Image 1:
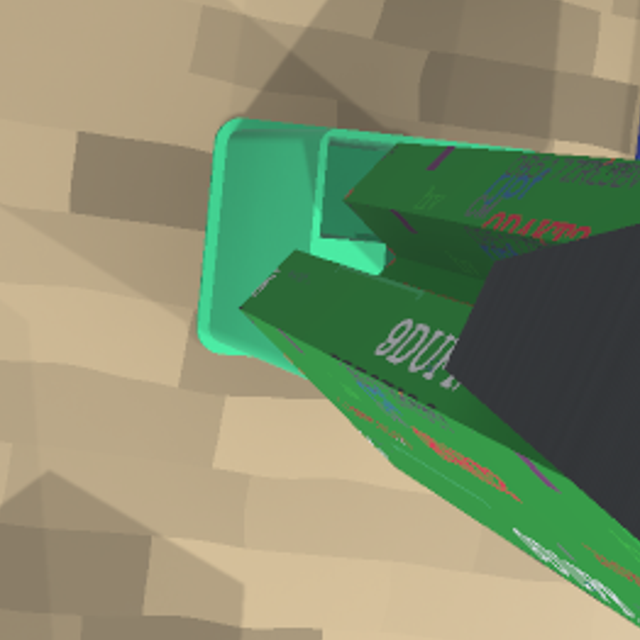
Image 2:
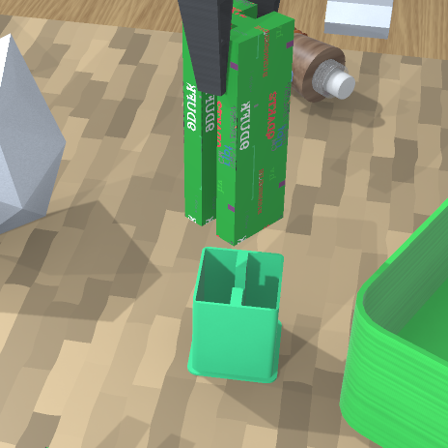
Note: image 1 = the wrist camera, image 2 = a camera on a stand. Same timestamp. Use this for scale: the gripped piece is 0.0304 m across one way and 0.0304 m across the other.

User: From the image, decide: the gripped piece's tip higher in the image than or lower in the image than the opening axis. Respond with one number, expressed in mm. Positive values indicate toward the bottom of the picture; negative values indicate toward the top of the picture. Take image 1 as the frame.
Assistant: 6.6

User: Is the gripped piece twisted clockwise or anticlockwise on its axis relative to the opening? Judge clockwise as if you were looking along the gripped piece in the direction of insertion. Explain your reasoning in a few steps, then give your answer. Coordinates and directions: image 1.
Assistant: Across its tip, its midline runs from (317, 388) to (472, 222)
Matched to the opening, that would run from (384, 419) to (407, 190)
So it's rolled about 39° clockwise
Answer: Clockwise

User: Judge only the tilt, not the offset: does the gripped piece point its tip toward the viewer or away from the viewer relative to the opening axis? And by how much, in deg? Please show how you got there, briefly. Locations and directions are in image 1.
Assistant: Tip at (395, 304)
10 mm back along its center line: (424, 314)
If it were straight, that would be at (429, 313)
The difference has a component of 4.6 px toward the viewer
At about 7.22 px/mm, that's 4.6 / 7.22 = 0.6 mm
Its rear end leans asin(0.6 / 10) = 3° that way, so its tip points away from the viewer
Answer: 3 degrees away

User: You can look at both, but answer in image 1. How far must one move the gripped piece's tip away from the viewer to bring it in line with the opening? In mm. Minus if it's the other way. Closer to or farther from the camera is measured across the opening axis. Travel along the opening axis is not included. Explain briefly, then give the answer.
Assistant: Image 1: tip at (395, 304), opening at (425, 263)
Image 2: tip at (233, 216), opening at (239, 277)
Let g be the gap along the axis, d the offset away from image 1's camera, and s the offset downward in image 1
s ≈ 6.6 mm
In image 1 it looks -2.9 mm out along the axis: 0.44 g + 0.9 d - 0.03 s = -2.9
In image 2 it looks 26.3 mm out along the axis: 0.74 g - 0.67 d + 0.12 s = 26.3
Solving: g = 22.0 mm, d = -13.8 mm
Answer: 13.8

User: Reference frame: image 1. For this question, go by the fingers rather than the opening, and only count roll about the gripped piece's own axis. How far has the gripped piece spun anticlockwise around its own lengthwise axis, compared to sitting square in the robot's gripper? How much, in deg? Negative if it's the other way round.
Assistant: -18

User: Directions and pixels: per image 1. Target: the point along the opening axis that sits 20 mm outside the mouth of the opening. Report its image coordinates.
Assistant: (490, 275)

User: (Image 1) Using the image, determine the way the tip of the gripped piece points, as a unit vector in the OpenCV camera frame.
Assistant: [-0.23, 0.00, 0.97]

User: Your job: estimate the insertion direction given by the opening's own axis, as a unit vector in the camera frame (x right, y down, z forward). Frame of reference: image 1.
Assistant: [-0.30, 0.02, 0.95]

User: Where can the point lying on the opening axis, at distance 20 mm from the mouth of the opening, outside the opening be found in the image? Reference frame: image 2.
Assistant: (241, 243)

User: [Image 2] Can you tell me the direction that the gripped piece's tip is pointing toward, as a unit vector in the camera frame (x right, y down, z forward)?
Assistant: [0.03, 0.81, 0.59]

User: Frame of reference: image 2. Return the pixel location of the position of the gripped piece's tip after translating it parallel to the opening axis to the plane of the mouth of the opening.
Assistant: (232, 254)

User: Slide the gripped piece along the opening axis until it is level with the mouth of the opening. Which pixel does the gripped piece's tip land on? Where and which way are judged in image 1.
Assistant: (331, 288)

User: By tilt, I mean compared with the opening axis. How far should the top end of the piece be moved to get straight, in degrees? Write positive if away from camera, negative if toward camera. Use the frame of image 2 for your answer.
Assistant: -4°

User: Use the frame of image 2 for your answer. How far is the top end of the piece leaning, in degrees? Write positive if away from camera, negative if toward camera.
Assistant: +4°
